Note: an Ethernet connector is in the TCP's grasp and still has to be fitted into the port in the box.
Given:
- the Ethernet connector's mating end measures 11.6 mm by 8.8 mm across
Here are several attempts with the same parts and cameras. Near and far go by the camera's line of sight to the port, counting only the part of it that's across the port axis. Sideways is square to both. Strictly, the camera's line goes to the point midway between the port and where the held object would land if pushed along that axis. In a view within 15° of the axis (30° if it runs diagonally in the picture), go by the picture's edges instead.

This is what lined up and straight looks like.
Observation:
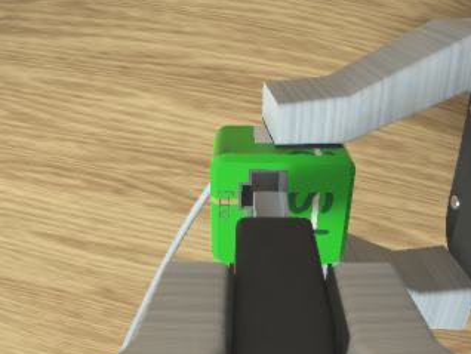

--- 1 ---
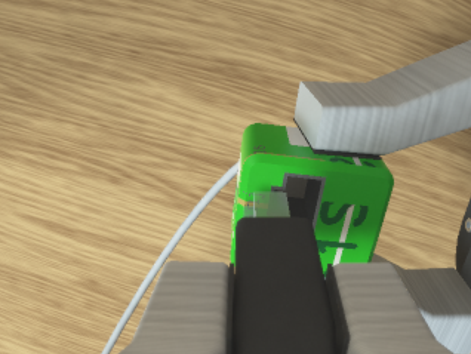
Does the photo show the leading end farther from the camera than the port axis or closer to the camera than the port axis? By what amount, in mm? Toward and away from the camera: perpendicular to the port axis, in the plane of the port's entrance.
1.2 mm farther
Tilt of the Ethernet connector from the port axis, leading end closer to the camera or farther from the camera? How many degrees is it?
0 degrees
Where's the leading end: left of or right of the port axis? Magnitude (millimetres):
6.8 mm left
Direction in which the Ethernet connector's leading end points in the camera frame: [0.01, -0.47, 0.88]
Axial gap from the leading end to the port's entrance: 0.9 mm

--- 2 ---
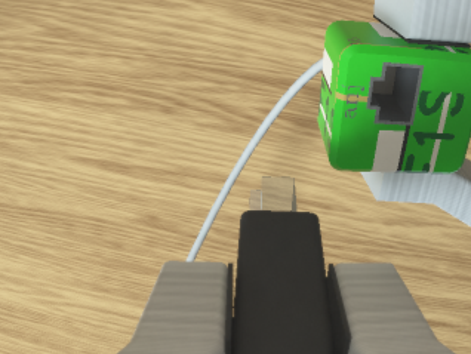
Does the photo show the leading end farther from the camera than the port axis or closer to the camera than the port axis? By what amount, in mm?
9.9 mm farther
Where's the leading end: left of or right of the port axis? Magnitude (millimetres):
31.3 mm left
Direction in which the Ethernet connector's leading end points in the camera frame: [0.05, -0.58, 0.81]
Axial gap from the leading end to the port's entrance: 8.5 mm

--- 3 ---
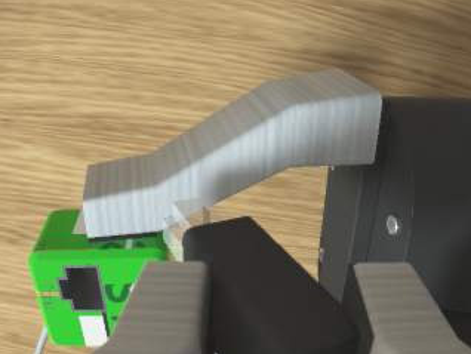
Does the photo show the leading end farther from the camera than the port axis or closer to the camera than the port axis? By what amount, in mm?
22.5 mm closer
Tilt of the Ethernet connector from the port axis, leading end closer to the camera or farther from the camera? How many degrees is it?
5 degrees farther
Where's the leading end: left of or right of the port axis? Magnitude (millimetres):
20.3 mm right
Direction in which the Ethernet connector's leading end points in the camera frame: [-0.44, -0.42, 0.79]
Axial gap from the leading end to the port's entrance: 1.3 mm

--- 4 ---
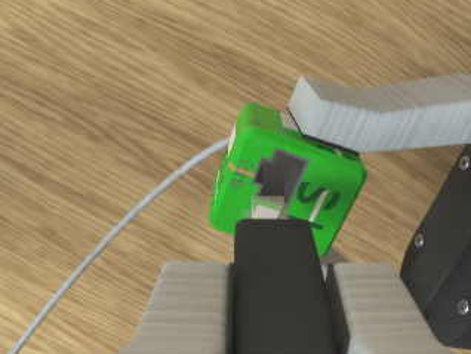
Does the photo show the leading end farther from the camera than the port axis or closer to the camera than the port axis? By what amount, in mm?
1.8 mm farther
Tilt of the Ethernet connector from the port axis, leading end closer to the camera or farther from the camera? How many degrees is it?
2 degrees farther
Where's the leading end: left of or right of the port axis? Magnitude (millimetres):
4.5 mm left
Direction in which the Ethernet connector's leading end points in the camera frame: [0.00, -0.44, 0.90]
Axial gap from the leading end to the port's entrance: 15.3 mm

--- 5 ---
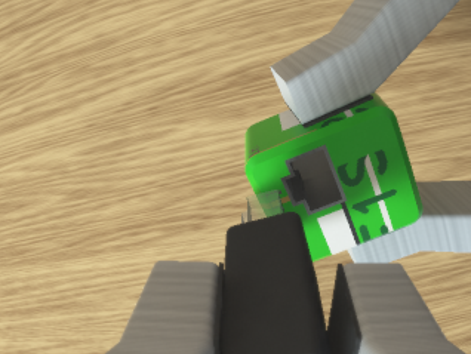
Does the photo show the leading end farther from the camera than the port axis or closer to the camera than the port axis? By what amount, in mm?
5.9 mm farther
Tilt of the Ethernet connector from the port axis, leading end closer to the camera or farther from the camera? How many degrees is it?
0 degrees
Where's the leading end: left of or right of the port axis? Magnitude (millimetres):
11.1 mm left
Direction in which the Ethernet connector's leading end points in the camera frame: [0.01, -0.47, 0.88]
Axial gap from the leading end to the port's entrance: 0.2 mm

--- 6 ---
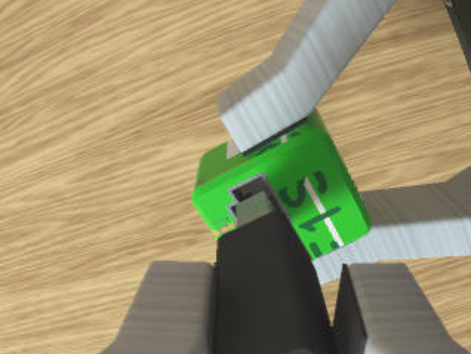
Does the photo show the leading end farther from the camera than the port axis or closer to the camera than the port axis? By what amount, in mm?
1.6 mm farther
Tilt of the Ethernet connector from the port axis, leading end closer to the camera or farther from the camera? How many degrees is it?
1 degree farther
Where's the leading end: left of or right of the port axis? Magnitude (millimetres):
0.3 mm right
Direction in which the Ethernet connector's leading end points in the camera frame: [-0.02, -0.45, 0.89]
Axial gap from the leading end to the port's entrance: 2.7 mm

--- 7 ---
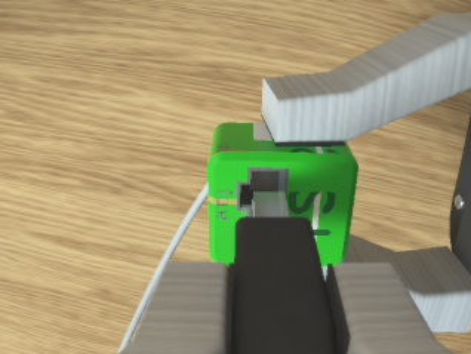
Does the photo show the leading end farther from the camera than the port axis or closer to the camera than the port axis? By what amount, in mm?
1.9 mm farther
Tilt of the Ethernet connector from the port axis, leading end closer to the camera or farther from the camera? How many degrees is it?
0 degrees
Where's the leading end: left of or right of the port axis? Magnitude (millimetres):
0.1 mm left
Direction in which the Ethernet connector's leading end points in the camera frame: [0.01, -0.47, 0.88]
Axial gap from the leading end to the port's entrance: 5.1 mm
